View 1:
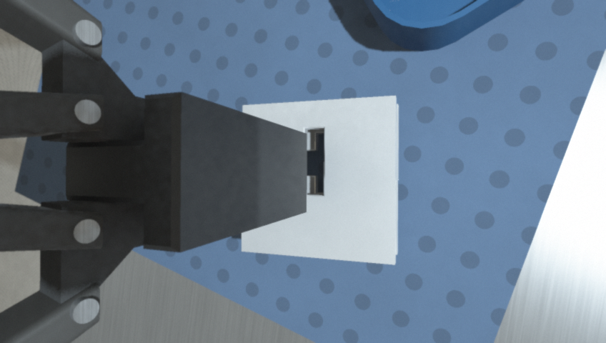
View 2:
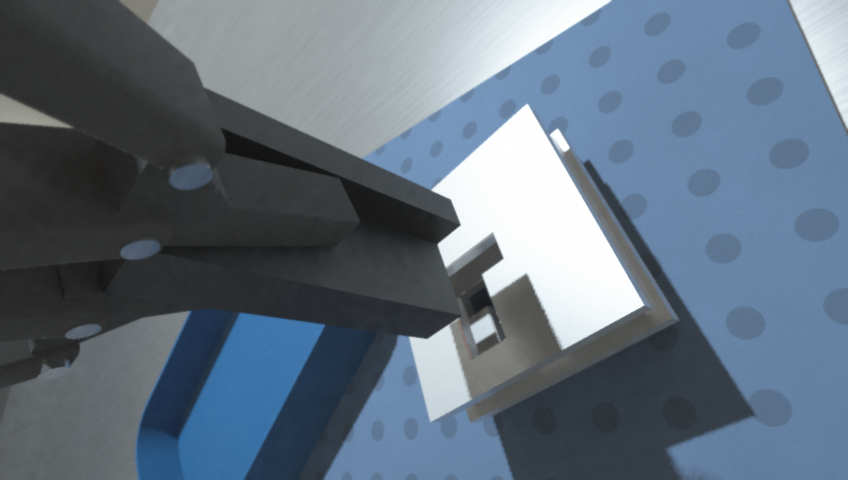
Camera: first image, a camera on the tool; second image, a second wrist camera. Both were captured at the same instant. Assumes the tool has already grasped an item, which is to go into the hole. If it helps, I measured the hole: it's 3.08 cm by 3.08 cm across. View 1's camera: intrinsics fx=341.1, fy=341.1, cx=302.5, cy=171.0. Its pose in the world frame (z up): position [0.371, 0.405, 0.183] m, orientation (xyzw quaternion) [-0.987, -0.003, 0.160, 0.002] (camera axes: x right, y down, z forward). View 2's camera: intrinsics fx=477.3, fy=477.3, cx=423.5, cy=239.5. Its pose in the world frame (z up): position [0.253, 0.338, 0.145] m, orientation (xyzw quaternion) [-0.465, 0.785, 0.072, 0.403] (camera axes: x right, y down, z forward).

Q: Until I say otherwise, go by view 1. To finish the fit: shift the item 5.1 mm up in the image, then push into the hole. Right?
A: Yes. It's already straight, so go ahead.
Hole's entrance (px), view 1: [291, 161]
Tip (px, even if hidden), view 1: [272, 172]
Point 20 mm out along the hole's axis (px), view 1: [275, 160]
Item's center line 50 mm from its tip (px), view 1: [192, 172]
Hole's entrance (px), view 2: [471, 301]
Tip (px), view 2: [431, 277]
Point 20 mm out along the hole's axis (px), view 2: [425, 289]
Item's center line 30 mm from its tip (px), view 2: [339, 252]
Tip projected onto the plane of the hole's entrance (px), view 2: [483, 293]
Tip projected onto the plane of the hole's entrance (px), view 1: [291, 172]
